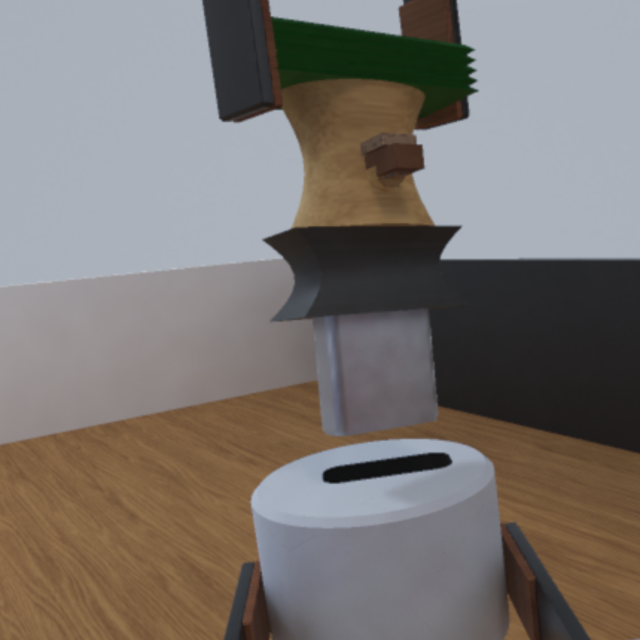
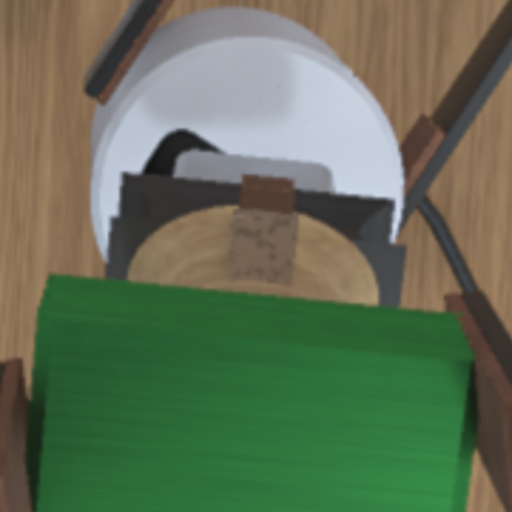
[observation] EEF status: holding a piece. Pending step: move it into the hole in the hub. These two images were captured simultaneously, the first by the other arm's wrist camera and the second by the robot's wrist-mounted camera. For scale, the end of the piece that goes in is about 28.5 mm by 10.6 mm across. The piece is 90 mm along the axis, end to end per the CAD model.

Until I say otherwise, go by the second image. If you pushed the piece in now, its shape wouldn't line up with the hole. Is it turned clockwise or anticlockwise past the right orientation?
It's turned anticlockwise past it.

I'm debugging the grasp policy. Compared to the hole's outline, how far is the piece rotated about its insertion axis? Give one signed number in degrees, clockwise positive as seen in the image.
-28°

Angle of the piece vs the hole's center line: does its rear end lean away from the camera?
yes

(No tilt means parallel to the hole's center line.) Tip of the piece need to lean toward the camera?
No

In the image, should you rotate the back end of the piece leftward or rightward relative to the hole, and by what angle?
Rightward, 8°

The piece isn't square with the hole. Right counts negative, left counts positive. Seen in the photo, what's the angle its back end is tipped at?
8°

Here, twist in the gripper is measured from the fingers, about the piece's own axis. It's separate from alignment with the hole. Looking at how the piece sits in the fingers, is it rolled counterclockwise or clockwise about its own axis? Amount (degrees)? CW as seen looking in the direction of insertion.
13° clockwise

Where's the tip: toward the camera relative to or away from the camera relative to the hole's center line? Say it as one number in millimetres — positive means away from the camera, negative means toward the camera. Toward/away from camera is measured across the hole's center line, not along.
-4.0

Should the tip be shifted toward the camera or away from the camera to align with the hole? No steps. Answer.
away

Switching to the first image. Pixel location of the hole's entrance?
(387, 467)

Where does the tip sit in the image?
(382, 427)

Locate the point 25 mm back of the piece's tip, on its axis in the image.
(372, 323)

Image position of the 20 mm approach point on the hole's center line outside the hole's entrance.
(377, 389)

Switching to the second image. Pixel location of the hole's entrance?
(224, 197)

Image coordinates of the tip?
(253, 183)

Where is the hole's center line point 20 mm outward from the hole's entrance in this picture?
(234, 227)

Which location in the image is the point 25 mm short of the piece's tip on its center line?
(252, 236)

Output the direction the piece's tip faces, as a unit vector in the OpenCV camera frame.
[0.00, -0.17, 0.99]

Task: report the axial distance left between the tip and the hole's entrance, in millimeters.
12.3

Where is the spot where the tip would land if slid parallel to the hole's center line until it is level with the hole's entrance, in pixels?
(246, 166)

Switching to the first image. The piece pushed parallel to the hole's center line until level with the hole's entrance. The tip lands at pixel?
(388, 476)
